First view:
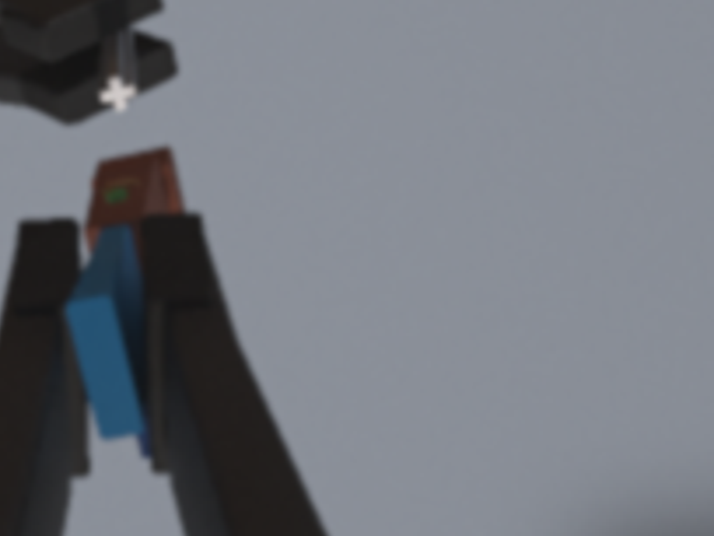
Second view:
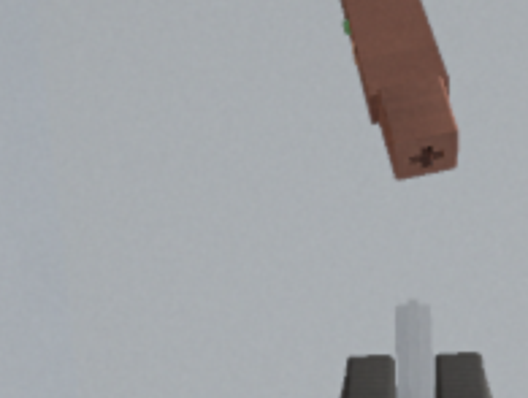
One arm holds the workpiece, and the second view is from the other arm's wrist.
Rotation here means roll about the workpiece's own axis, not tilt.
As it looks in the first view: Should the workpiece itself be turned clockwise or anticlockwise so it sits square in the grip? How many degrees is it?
11.0 degrees clockwise
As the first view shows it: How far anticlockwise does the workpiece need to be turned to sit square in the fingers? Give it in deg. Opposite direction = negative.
-11.0
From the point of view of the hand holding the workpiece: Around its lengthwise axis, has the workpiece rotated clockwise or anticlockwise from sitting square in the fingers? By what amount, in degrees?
11.0 degrees anticlockwise
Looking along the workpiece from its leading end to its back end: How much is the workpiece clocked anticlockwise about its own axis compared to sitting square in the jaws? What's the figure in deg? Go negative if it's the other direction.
-11.0
